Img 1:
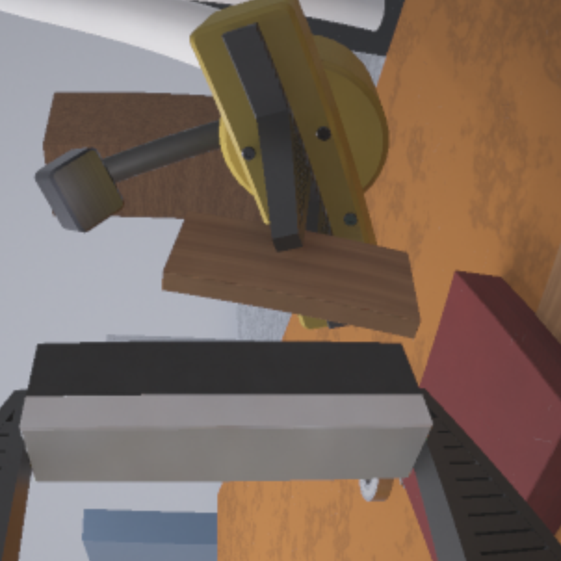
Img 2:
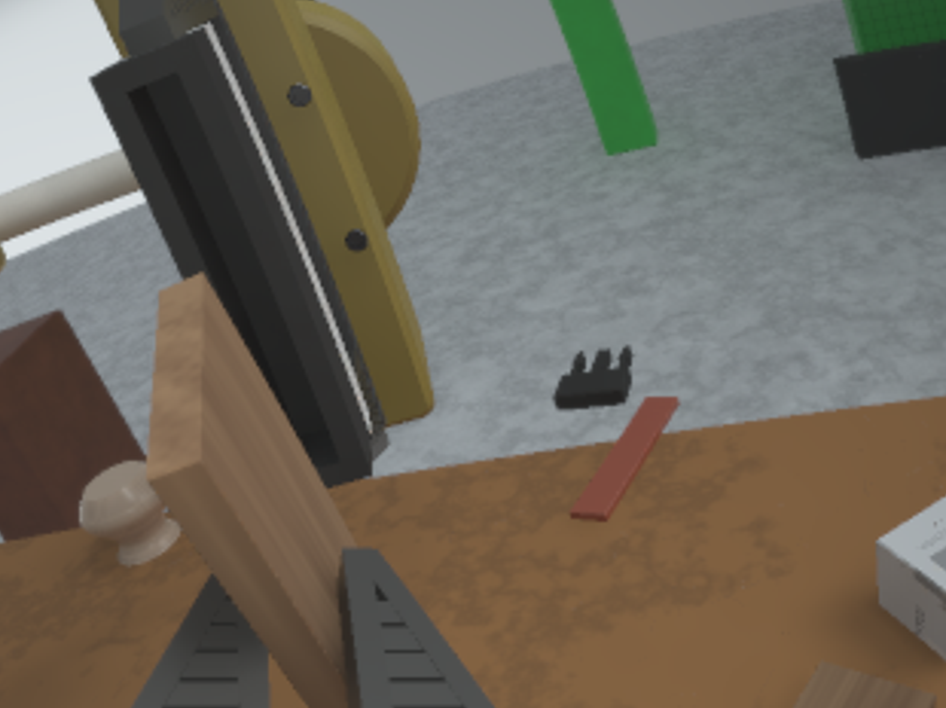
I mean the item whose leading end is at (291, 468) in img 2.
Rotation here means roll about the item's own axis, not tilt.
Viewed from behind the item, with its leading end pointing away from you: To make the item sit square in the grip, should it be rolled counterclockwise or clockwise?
clockwise
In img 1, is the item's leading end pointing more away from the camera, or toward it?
toward
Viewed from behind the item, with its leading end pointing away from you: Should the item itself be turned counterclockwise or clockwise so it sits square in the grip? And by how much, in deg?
clockwise, 27 degrees
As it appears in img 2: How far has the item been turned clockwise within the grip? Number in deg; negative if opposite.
-27
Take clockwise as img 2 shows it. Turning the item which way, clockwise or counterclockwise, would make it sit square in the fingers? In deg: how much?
clockwise, 27 degrees
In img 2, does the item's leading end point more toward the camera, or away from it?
away
